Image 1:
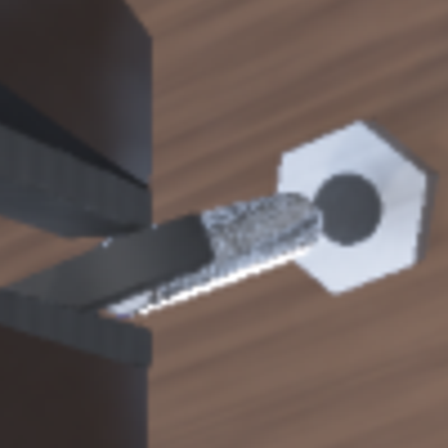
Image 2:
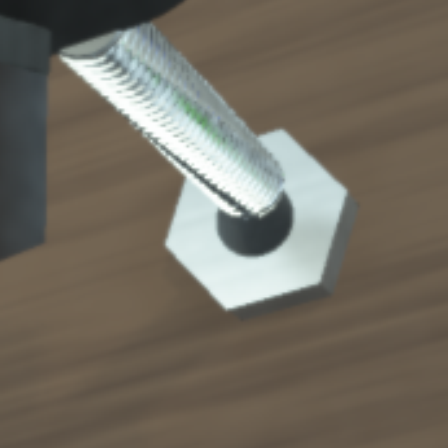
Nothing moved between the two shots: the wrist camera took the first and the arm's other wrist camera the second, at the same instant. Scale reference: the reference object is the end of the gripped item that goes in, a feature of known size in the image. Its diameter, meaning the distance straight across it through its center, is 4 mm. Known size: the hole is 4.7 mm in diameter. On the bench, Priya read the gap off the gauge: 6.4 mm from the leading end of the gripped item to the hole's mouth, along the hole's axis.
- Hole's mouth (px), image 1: (347, 209)
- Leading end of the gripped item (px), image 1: (292, 223)
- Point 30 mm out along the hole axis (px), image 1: (168, 265)
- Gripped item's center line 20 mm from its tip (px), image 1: (167, 261)
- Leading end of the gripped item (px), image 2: (250, 184)
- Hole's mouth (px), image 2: (254, 218)
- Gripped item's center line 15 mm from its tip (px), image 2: (163, 97)
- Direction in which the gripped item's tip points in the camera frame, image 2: [0.40, 0.26, 0.88]
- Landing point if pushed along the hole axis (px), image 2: (281, 215)
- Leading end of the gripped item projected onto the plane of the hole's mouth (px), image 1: (324, 213)
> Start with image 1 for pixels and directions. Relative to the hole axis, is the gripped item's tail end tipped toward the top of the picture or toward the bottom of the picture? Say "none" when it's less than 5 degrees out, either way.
none
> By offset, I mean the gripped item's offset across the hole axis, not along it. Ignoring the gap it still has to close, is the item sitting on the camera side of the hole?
No
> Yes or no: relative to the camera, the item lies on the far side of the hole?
Yes
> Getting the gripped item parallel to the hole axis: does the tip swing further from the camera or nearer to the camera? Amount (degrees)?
0.0 degrees
